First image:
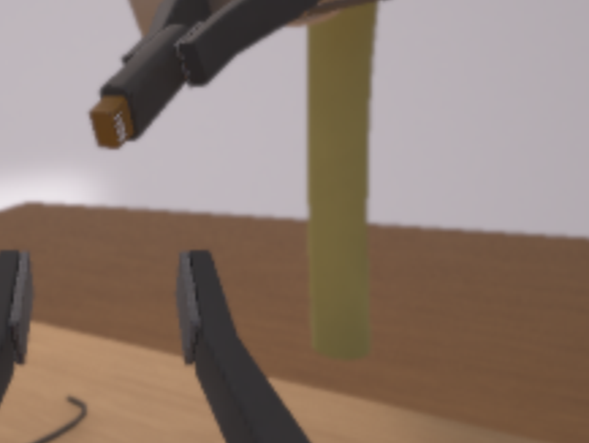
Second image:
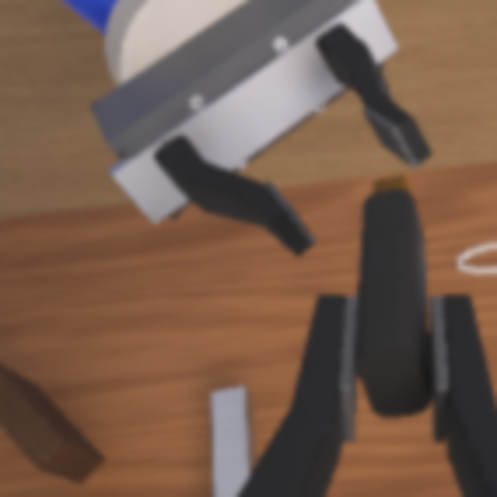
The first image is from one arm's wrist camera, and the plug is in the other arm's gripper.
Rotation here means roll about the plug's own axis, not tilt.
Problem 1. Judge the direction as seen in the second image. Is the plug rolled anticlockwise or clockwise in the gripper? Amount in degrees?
Anticlockwise, 12°
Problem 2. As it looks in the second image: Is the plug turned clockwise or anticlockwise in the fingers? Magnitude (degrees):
Anticlockwise, 12°
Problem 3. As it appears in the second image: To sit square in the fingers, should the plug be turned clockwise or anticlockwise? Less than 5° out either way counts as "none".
Clockwise
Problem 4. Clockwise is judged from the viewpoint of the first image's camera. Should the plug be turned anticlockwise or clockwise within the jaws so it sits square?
Anticlockwise
